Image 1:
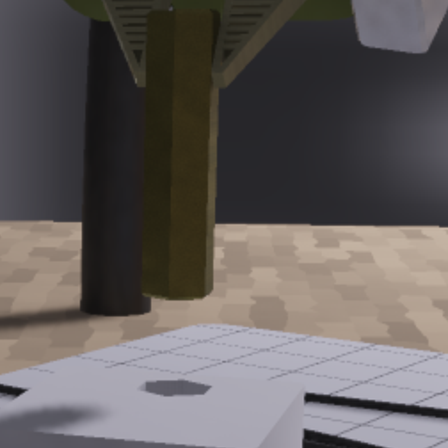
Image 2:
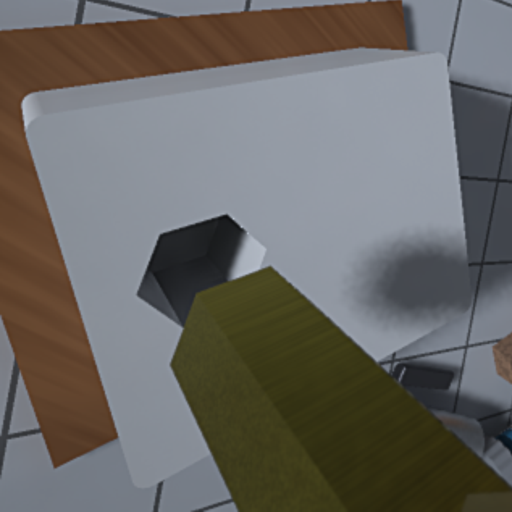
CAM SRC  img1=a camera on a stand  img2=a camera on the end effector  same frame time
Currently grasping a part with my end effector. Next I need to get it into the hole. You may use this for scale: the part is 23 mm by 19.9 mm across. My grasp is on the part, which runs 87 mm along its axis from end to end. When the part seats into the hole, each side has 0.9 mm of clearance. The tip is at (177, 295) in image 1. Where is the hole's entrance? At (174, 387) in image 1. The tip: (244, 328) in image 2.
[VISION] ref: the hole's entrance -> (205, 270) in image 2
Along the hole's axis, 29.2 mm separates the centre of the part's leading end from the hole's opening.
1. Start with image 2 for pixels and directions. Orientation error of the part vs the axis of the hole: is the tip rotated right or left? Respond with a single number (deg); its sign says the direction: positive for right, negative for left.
0.0
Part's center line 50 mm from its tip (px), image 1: (181, 133)
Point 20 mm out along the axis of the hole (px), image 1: (175, 325)
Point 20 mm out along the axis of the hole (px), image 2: (234, 305)
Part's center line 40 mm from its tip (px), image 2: (349, 464)
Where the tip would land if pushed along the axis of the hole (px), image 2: (201, 272)
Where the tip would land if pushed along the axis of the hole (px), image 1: (175, 387)

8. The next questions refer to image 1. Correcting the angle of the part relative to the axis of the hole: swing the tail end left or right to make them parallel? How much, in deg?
0.0°
